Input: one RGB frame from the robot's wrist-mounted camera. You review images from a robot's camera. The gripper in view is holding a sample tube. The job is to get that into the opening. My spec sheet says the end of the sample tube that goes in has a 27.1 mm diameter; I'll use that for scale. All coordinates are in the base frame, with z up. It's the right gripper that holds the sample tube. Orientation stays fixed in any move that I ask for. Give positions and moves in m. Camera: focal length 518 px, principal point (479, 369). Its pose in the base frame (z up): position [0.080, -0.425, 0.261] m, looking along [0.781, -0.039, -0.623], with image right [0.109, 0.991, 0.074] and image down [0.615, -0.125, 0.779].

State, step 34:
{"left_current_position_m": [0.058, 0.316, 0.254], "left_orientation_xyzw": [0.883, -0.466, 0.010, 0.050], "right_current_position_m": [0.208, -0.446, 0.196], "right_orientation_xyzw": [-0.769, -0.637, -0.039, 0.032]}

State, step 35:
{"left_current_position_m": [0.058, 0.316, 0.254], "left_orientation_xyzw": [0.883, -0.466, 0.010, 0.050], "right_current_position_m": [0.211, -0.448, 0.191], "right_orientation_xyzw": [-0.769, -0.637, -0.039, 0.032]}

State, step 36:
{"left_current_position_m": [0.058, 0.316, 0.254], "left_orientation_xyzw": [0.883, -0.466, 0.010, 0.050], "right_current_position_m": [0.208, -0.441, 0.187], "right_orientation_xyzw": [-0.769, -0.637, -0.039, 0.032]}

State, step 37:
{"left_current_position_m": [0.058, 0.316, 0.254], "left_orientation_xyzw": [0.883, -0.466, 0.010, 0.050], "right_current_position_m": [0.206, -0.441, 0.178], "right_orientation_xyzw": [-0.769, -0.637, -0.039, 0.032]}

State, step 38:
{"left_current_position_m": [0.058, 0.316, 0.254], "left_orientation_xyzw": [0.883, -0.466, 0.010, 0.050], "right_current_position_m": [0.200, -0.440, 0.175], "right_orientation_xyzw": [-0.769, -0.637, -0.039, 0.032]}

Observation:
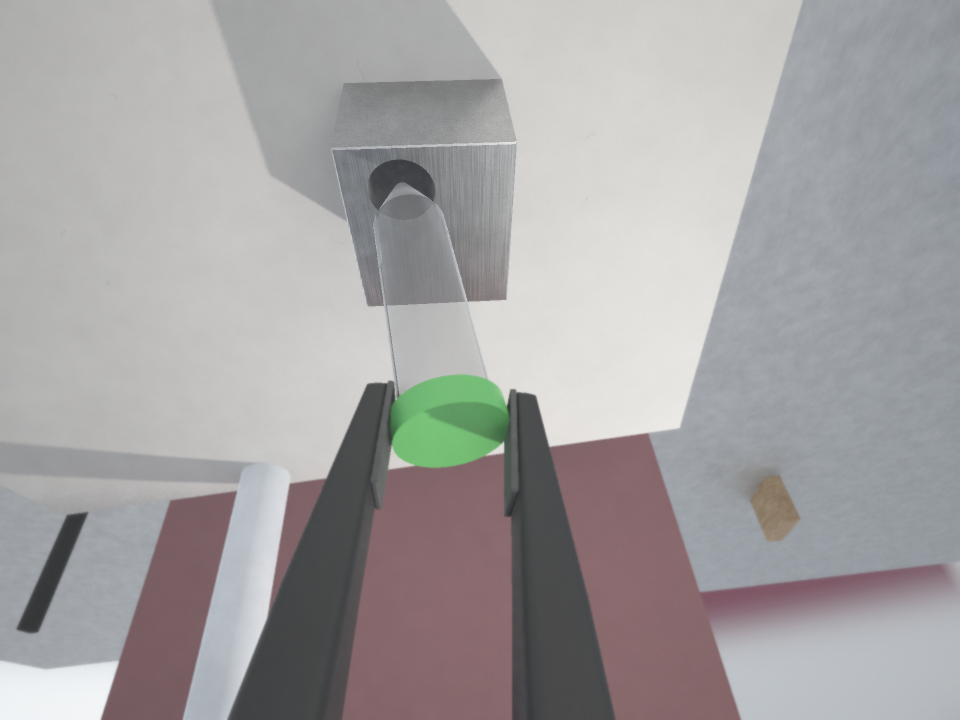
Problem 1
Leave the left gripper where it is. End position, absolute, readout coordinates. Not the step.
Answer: [0.058, 0.316, 0.254]
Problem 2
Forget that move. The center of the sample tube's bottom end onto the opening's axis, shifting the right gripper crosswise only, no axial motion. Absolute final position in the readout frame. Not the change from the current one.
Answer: [0.206, -0.442, 0.175]
